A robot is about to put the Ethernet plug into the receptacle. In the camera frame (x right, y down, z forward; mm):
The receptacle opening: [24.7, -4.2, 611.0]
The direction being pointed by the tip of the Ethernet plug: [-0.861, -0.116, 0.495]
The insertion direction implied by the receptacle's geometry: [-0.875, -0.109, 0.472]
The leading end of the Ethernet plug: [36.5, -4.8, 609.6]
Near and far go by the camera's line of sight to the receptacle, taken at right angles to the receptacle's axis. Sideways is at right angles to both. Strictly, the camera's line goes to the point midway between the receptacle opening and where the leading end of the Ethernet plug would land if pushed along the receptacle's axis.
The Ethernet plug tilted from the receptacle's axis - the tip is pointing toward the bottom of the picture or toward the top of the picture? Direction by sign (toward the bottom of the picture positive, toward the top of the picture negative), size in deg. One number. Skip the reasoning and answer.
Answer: 0
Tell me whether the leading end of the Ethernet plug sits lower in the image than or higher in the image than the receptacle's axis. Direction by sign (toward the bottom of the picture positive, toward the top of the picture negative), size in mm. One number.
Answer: -2
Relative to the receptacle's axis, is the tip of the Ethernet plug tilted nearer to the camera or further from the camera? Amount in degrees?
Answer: 1 degree further
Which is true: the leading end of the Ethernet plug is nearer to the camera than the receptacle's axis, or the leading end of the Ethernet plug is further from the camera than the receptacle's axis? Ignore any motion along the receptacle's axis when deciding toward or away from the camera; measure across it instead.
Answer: further
